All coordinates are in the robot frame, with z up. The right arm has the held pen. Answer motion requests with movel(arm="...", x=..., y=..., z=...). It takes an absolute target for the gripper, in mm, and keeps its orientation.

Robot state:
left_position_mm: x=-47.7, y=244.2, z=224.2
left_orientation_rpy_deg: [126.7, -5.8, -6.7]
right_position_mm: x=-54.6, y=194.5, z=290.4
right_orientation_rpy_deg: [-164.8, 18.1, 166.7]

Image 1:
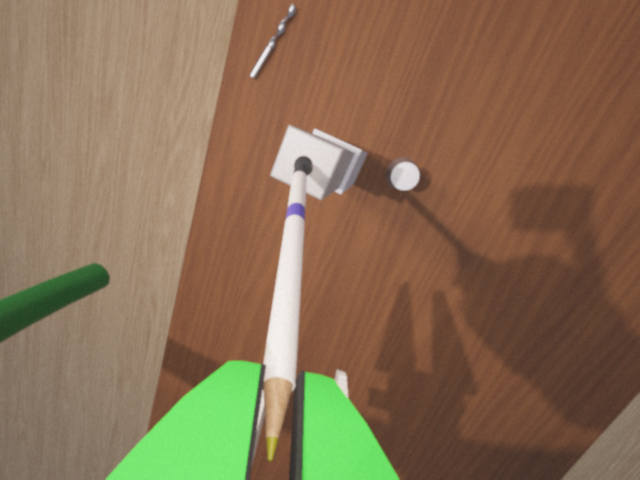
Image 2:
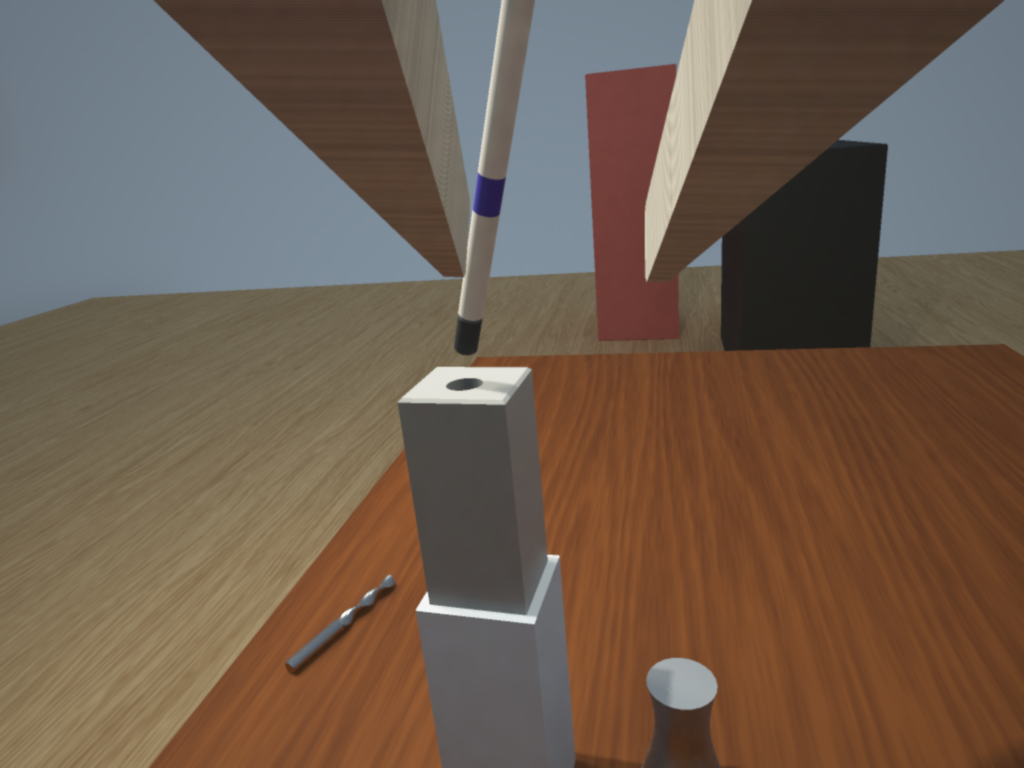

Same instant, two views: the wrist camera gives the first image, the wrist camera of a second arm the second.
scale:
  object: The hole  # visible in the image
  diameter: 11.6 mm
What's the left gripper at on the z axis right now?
224.2 mm
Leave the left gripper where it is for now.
movel(arm="left", x=-47.7, y=244.2, z=224.2)
